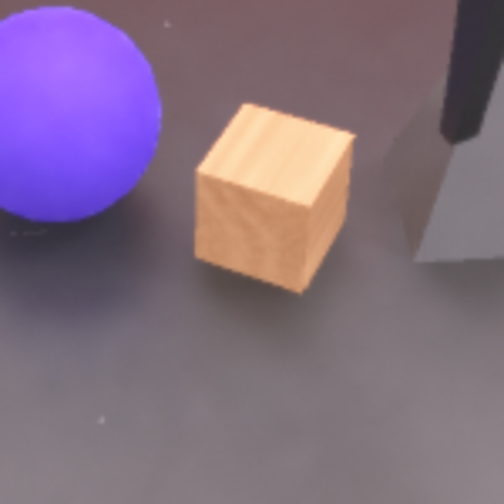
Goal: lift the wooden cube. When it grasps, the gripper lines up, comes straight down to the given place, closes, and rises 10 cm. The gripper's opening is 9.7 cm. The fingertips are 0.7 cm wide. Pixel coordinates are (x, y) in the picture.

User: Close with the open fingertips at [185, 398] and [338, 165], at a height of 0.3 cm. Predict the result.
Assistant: It's held firmly, and lifts cleanly.
